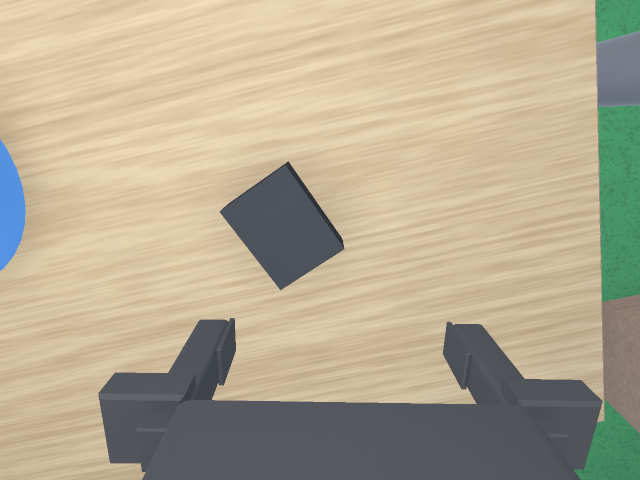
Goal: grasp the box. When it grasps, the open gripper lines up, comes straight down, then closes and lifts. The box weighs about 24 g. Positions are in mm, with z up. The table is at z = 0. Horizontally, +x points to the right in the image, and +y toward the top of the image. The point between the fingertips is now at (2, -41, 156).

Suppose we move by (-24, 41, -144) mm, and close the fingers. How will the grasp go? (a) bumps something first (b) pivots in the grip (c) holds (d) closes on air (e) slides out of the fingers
e

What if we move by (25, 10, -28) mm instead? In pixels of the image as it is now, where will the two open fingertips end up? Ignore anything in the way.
(305, 279) and (485, 282)

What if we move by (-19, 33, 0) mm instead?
(174, 251) and (398, 255)

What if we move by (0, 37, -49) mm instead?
(251, 207) and (419, 211)

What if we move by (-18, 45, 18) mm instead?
(153, 231) and (415, 237)
